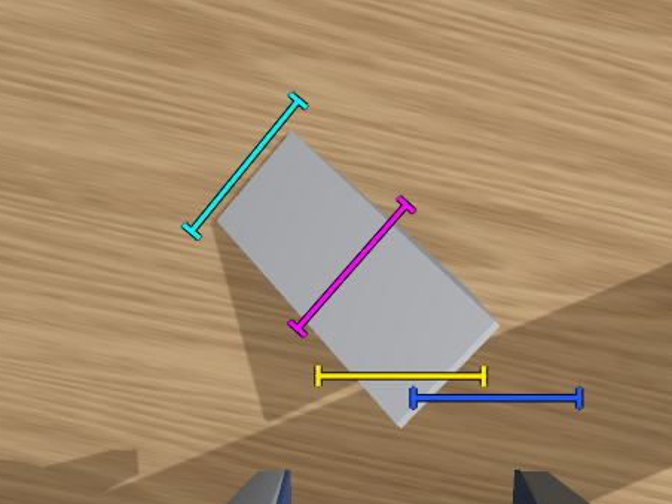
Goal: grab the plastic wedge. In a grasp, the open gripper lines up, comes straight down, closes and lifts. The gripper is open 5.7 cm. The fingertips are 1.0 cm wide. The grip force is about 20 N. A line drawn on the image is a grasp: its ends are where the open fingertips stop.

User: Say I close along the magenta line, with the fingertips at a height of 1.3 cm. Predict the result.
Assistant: It's held firmly, and lifts cleanly.
